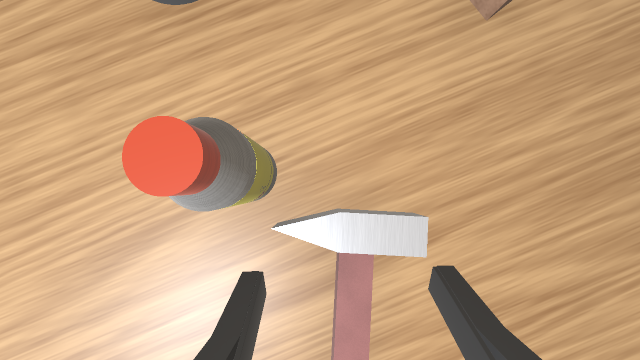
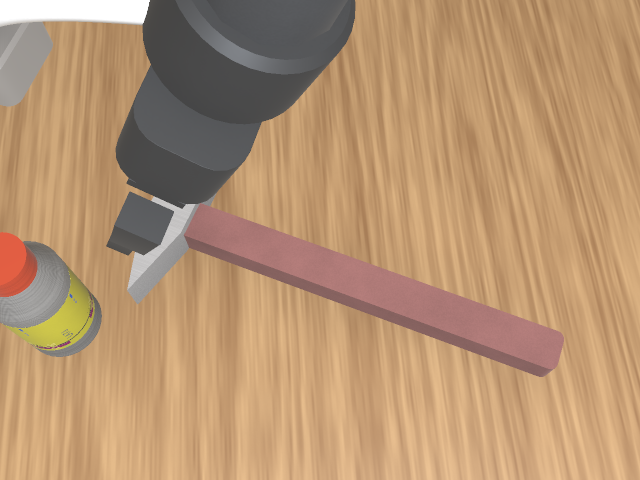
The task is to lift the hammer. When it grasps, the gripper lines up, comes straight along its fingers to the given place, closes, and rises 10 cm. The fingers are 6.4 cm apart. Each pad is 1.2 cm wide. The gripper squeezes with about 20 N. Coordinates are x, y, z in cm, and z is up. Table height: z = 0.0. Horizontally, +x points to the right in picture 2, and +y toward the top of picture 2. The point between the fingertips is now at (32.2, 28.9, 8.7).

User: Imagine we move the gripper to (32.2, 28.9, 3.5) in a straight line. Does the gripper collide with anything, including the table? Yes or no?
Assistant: No
